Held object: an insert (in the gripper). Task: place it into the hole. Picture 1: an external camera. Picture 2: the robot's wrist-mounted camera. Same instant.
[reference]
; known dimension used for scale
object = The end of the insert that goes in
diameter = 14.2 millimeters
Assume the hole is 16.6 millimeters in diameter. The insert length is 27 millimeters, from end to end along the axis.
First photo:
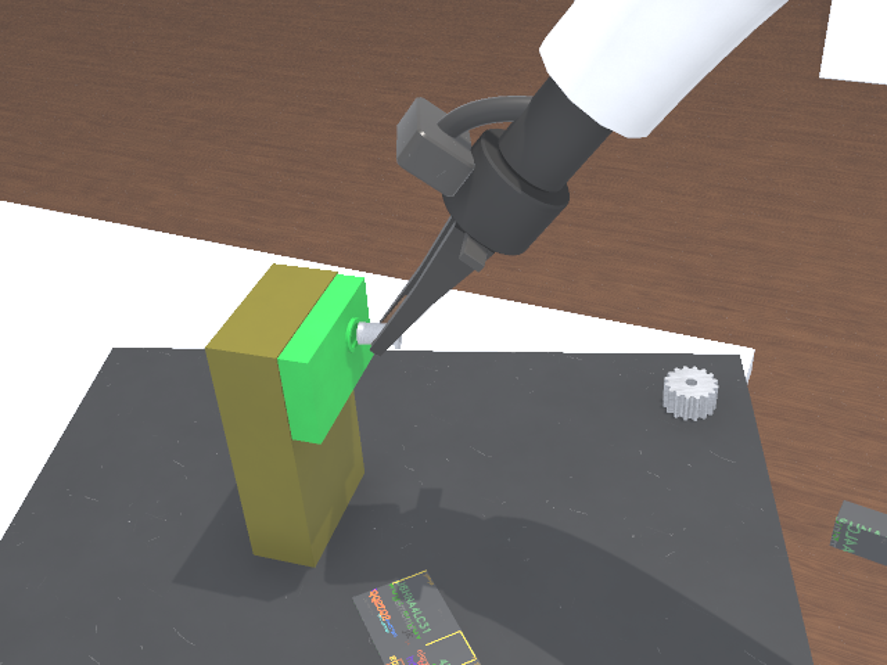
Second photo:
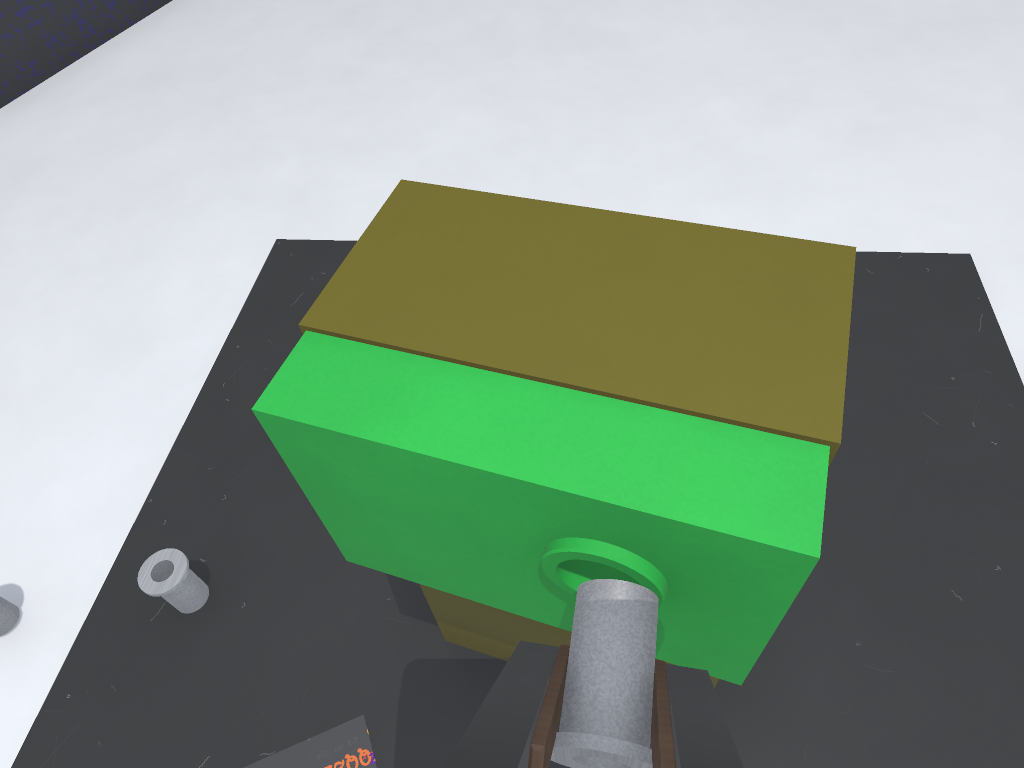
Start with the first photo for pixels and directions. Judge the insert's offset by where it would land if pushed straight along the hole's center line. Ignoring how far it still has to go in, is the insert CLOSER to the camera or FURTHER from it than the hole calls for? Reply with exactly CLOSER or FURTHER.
FURTHER

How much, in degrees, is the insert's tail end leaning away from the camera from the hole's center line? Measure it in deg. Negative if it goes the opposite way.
7.3

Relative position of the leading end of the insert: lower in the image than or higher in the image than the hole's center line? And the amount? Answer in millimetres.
Higher, 2 mm

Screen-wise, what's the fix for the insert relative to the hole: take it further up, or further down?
Take it further down on the screen.
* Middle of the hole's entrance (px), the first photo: (355, 335)
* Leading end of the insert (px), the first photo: (359, 333)
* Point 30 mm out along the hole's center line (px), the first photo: (399, 341)
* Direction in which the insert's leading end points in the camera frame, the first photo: [-0.99, -0.05, 0.14]
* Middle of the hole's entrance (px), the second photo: (600, 583)
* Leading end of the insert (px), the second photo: (617, 595)
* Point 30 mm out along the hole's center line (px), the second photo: (550, 762)
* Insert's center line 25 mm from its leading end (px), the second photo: (602, 751)
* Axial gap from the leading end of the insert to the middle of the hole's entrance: 1 mm
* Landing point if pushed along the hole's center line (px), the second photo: (619, 589)
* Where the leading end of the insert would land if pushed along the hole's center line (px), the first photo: (357, 332)

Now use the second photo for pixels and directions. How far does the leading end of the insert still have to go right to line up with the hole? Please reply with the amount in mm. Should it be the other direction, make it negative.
-3

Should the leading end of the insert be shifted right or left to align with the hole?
Left

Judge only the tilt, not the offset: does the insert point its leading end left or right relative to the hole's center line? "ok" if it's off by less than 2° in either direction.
Left

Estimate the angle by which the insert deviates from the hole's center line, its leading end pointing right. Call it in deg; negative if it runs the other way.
-8.8
